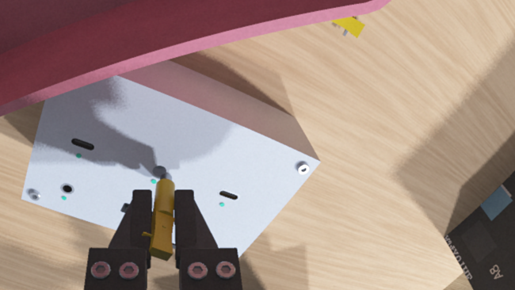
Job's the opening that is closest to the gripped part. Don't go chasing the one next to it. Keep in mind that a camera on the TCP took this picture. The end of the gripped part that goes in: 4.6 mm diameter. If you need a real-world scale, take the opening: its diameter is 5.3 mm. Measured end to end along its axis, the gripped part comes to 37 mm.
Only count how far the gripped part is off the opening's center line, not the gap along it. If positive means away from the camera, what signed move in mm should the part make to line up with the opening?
-3.0 mm
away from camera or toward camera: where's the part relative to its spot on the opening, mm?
away from camera, 3.0 mm
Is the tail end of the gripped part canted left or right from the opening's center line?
left
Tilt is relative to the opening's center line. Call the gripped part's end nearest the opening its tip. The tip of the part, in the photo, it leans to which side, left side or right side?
right
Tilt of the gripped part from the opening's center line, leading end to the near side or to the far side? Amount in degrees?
0 degrees
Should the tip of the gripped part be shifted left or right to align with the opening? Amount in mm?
2.5 mm left
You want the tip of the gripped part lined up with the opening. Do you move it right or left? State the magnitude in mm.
2.5 mm left
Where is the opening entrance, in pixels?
[159, 171]
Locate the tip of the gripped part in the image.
[166, 177]
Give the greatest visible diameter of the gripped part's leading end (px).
12
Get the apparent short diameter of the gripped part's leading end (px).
9
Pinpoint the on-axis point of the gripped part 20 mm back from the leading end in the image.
[163, 215]
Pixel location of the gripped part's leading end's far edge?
[166, 182]
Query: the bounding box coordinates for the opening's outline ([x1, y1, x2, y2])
[152, 165, 166, 176]
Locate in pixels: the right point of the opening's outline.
[166, 171]
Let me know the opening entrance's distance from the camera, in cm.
13.4 cm
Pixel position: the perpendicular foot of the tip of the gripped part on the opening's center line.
[159, 171]
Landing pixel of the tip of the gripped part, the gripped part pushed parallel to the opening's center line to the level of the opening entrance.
[166, 177]
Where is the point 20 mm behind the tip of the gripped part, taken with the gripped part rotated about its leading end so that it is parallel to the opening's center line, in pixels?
[166, 215]
